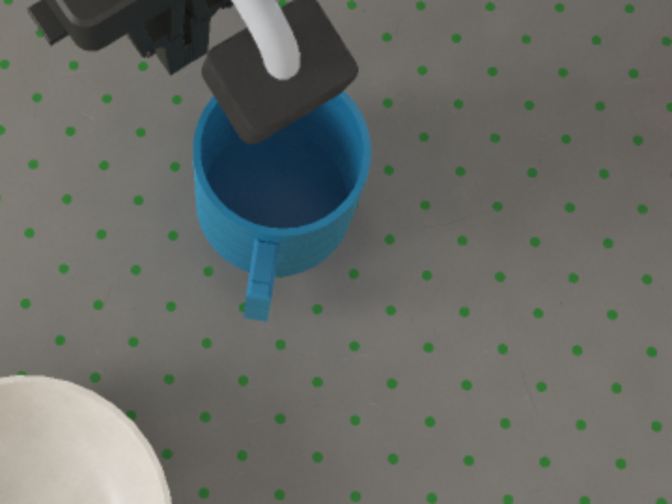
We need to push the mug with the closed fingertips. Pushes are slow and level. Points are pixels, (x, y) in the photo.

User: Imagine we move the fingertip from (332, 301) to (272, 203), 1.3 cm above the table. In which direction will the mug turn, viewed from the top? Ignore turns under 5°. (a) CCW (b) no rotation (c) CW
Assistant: b
